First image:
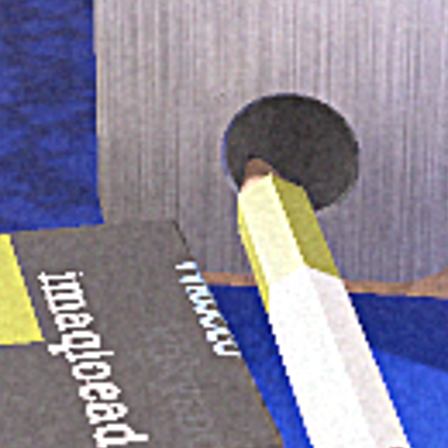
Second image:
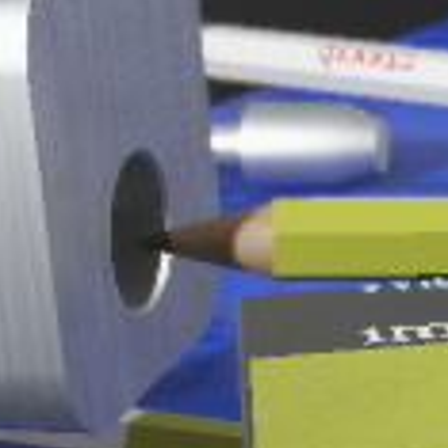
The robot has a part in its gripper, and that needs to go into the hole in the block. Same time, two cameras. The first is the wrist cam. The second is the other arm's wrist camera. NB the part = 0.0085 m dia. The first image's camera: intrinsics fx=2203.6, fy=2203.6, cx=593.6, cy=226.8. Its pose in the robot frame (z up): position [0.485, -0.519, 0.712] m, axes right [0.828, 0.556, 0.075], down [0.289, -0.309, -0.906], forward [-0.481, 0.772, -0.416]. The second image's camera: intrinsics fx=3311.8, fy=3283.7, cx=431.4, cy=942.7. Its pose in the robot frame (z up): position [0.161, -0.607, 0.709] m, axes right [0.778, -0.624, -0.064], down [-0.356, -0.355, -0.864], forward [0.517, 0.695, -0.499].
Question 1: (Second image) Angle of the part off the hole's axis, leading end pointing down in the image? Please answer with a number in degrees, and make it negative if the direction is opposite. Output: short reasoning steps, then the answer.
Leading end at [137, 242]
20 mm back along its center line: [344, 239]
If it were straight, that would be at [334, 248]
The difference has a component of 8.6 px up in the image
At about 10.61 px/mm, that's 8.6 / 10.61 = 0.8 mm
Its rear end leans asin(0.8 / 20) = 2° that way, so its leading end points down in the image
Final answer: +2
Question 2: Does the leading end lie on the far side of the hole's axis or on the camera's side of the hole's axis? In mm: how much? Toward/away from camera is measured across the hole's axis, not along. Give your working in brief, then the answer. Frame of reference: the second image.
The second image: leading end at [137, 242], hole at [141, 232]
The first image: leading end at [251, 155], hole at [290, 157]
Let g be the gap along the axis, d the offset away from the second image's camera, and s the offset downward in the second image
s ≈ 0.9 mm
In the second image it looks -0.4 mm out along the axis: 0.93 g + 0.37 d = -0.4
In the first image it looks -4.4 mm across the axis (right is positive): 0.99 d - 0.1 s = -4.4
Solving: g = 1.3 mm, d = -4.4 mm
Final answer: 4.4 mm to the camera's side
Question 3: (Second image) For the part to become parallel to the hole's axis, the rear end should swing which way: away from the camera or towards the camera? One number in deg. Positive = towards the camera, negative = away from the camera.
+16
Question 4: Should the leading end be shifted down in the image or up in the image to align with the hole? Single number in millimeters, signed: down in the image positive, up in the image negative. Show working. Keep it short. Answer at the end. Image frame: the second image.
Leading end at [137, 242], hole at [141, 232]
Gap along the axis ≈ 1.3 mm
Pushed straight in, it lands at [124, 241]
Its miss has a component of 9.6 px down in the image
Scale that way ≈ 10.45 px/mm
Offset = 9.6 / 10.45 = 0.9 mm
Final answer: -0.9
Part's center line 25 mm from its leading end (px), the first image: [290, 259]
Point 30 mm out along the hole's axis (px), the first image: [259, 271]
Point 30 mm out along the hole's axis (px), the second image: [435, 241]
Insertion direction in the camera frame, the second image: [-0.96, -0.09, 0.27]
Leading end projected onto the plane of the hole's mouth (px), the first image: [252, 151]
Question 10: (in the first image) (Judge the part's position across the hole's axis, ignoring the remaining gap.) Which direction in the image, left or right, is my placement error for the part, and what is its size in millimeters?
Left, 4.4 mm
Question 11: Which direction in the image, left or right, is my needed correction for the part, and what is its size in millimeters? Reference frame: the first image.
Right, 4.4 mm
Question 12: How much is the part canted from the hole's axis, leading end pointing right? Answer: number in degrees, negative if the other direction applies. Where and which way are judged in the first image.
-17
